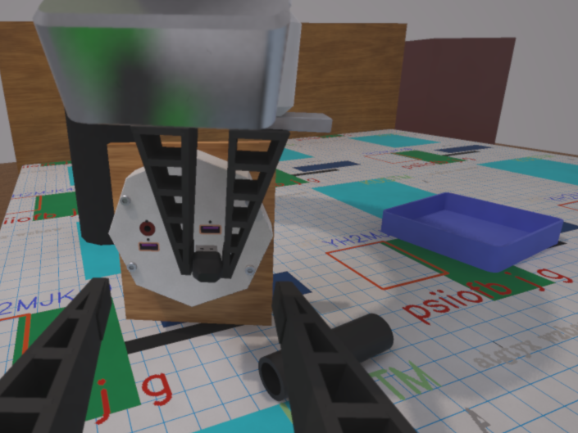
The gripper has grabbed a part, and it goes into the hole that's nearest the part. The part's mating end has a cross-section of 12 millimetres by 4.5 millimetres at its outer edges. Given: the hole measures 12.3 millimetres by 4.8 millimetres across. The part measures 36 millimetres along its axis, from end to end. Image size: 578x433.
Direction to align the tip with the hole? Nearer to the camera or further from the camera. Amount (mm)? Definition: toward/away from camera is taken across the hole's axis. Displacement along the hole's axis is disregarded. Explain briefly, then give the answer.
Tip at (206, 248), hole at (210, 229)
Gap along the axis ≈ 25.8 mm
Pushed straight in, it lands at (210, 231)
Its miss has a component of 1.4 px further from the camera
Scale that way ≈ 1.48 px/mm
Offset = 1.4 / 1.48 = 0.9 mm
So: 0.9 mm nearer

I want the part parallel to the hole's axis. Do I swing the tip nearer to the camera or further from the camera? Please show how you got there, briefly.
If it were straight, the part would be seen about 26° from end-on
It's seen about 23° from end-on
Its rear end leans 26 - 23 = 3° nearer to the camera, so its tip points further from the camera
So: Nearer

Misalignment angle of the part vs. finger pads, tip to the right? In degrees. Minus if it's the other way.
-7

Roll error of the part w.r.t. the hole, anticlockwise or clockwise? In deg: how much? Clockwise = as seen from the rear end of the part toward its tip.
3 degrees clockwise

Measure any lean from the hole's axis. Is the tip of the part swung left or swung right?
It's swung left.

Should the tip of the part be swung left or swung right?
It should be swung right.

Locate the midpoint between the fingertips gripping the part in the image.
(207, 271)

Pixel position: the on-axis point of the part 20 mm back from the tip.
(207, 263)

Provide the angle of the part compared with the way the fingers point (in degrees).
87

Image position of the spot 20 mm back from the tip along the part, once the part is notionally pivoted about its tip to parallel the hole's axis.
(202, 265)
